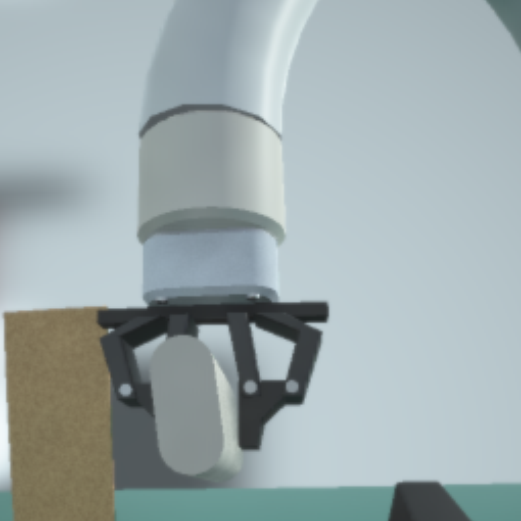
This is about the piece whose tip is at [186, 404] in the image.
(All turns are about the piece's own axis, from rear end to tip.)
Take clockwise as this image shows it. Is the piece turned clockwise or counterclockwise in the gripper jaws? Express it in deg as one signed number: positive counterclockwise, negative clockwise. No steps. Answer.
7
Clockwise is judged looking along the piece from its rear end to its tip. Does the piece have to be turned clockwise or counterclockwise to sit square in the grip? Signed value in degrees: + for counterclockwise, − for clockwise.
7
